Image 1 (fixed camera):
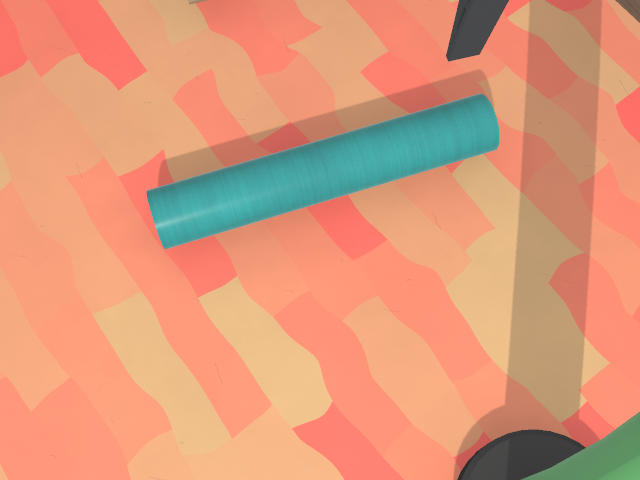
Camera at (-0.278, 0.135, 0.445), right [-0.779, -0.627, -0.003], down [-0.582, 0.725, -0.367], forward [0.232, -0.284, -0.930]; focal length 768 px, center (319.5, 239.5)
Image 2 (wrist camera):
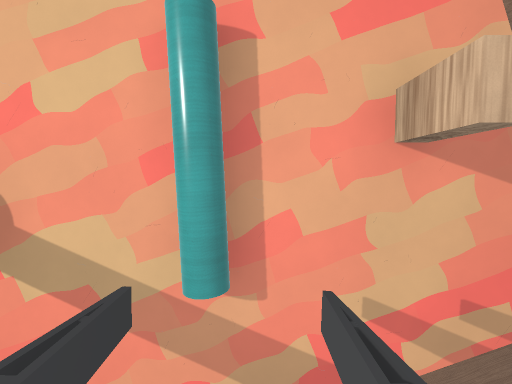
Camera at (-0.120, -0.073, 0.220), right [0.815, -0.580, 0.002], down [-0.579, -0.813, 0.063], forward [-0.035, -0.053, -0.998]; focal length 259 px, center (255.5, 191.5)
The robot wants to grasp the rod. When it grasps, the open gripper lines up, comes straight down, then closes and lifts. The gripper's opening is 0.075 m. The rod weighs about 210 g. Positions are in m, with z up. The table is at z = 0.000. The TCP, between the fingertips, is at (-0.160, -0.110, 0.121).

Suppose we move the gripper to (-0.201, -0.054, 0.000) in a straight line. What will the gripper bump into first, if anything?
The rod
